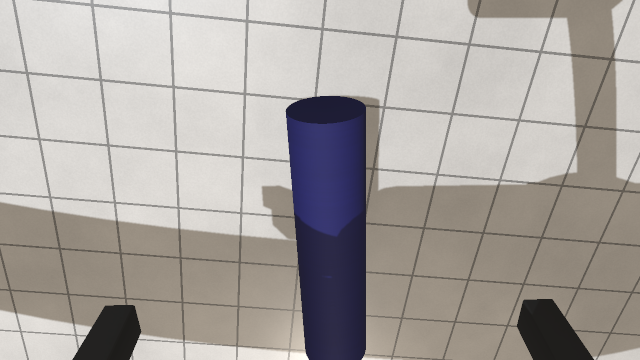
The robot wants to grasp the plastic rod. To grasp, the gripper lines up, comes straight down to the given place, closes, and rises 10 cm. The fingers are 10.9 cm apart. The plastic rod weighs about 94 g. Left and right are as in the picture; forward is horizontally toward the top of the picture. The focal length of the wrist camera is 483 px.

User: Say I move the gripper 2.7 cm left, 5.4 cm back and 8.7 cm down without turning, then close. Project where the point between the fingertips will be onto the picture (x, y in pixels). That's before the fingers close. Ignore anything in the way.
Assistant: (269, 271)

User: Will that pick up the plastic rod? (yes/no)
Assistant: yes
